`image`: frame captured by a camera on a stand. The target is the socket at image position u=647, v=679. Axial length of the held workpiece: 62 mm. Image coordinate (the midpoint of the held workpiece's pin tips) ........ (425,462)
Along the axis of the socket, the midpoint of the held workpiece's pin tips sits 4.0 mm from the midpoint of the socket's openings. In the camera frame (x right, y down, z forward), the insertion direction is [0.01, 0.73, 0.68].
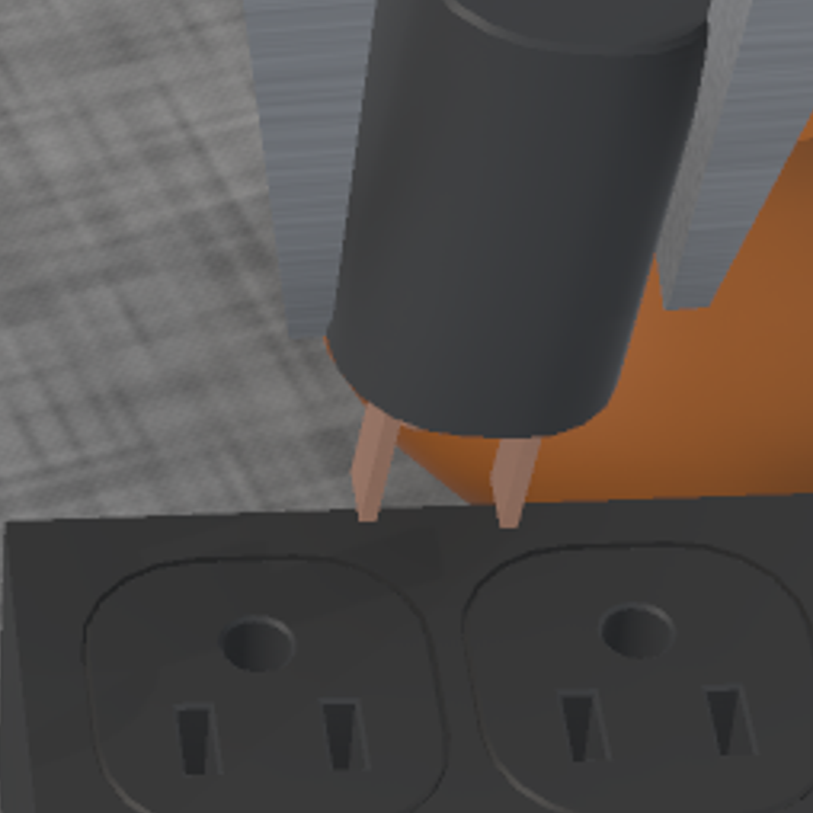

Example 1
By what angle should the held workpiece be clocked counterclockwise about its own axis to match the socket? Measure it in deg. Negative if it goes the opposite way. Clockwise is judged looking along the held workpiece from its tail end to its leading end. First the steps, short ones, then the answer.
Across its leading end, its midline runs from (347,458) to (503,465)
Matched to the socket, that would run from (347,458) to (503,465)
So it's rolled about 0°
So: 0
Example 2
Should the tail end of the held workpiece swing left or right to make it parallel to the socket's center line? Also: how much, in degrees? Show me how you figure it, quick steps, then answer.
Leading end at (425,462)
50 mm back along its center line: (534,36)
If it were straight, that would be at (470,34)
The difference has a component of 64.0 px right
At about 12.08 px/mm, that's 64.0 / 12.08 = 5.3 mm
Its tail end leans asin(5.3 / 50) = 6° that way, so its leading end points left
So: Left, 6 degrees
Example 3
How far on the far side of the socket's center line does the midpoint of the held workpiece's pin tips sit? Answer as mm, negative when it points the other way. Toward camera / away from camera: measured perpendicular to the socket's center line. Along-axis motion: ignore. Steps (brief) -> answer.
Leading end at (425,462), socket at (647,679)
Gap along the axis ≈ 4.0 mm
Pushed straight in, it lands at (421,493)
Its miss has a component of 154.6 px farther from the camera
Scale that way ≈ 8.02 px/mm
Offset = 154.6 / 8.02 = 19.3 mm
So: 19.3
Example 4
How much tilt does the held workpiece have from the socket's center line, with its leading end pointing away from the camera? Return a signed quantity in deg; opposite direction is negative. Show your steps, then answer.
If it were straight, the held workpiece would be seen about 46° from end-on
It's seen about 47° from end-on
Its tail end leans 47 - 46 = 1° farther from the camera, so its leading end points closer to the camera
So: -1
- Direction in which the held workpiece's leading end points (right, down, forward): [-0.10, 0.73, 0.68]
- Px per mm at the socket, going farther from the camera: 8.3
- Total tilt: 6 degrees
